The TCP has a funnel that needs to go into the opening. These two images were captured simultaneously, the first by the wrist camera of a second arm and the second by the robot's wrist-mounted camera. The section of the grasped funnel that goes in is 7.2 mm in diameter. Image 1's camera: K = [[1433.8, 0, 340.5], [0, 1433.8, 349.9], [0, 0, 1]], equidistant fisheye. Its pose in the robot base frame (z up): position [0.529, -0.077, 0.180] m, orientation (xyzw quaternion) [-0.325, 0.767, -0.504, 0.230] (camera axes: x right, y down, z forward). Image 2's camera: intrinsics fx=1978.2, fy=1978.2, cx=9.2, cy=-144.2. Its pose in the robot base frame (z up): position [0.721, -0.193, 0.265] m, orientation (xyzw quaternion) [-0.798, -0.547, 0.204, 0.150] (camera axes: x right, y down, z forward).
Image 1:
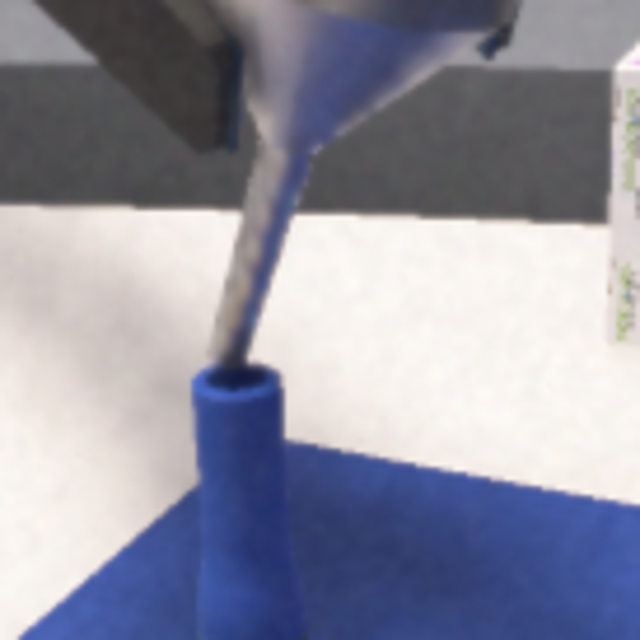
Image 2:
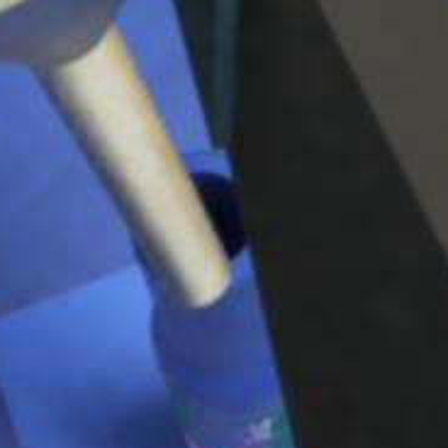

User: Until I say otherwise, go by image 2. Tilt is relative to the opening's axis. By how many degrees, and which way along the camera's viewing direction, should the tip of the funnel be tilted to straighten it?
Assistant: 19° away from the camera
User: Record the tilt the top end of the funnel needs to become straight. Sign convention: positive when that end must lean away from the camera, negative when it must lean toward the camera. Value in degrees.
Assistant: -19°
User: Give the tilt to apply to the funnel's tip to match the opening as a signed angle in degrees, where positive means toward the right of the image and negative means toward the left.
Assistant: -8°
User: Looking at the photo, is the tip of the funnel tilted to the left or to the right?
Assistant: To the right.
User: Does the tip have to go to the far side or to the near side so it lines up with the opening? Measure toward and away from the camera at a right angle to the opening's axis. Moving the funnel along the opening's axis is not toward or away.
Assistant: Far side
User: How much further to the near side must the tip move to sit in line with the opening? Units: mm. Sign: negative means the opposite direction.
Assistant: -4.9
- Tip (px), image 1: [226, 356]
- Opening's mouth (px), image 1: [236, 378]
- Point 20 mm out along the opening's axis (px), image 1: [228, 237]
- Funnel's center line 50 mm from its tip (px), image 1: [323, 26]
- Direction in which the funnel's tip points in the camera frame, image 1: [-0.27, 0.80, 0.53]
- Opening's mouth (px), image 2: [201, 220]
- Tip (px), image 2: [197, 276]
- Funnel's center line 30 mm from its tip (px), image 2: [80, 58]
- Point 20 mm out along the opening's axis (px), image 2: [181, 140]
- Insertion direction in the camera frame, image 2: [0.16, 0.46, 0.87]
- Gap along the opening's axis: 1.1 mm
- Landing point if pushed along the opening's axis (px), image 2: [198, 280]
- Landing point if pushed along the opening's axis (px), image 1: [227, 364]
